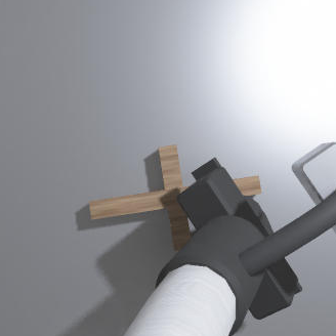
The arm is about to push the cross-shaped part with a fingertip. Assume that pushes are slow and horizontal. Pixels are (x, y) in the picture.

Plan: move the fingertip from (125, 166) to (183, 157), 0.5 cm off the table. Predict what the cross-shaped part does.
It slides, and turns clockwise by about 20° (seen from above).
